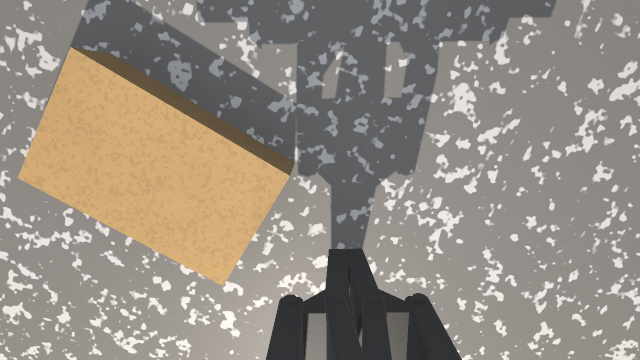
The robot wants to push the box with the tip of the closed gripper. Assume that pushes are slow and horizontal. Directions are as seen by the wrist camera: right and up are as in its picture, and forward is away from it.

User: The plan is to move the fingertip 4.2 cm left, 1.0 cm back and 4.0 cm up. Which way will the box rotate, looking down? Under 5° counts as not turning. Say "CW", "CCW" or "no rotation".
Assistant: CCW

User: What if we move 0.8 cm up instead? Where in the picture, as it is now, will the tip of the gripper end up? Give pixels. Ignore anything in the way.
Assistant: (345, 255)

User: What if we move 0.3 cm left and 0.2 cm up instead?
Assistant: (338, 267)
